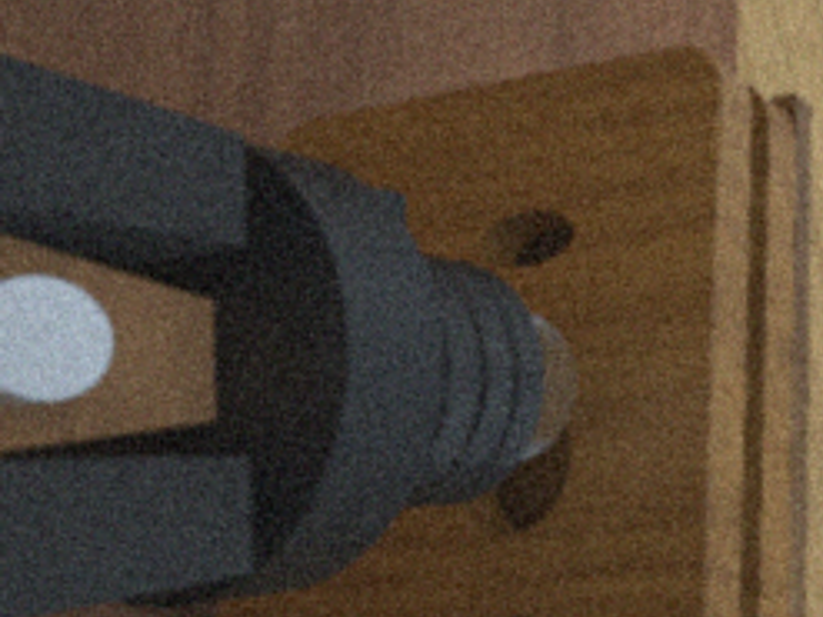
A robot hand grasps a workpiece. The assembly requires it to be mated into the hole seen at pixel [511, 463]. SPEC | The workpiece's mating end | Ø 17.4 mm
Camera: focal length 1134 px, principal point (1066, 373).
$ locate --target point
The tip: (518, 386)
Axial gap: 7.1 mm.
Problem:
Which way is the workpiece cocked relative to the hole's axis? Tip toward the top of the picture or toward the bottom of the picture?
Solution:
up
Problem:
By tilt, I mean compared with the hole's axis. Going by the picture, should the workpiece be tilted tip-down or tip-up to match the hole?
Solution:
tip-down
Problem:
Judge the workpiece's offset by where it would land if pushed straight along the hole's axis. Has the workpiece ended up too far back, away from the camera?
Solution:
No
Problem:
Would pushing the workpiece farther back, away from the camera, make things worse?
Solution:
No
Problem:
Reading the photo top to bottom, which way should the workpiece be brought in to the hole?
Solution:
Toward the bottom
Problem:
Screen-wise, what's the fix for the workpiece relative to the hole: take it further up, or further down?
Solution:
Take it further down on the screen.
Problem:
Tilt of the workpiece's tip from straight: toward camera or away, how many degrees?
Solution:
Away, 2°
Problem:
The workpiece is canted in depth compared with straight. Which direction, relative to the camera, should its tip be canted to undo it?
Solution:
Toward the camera
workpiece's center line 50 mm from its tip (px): (34, 360)
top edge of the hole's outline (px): (528, 394)
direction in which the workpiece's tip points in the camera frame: [0.28, 0.05, 0.96]
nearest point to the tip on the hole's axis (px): (466, 456)
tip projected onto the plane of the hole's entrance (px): (560, 396)
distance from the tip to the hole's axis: 10.5 mm
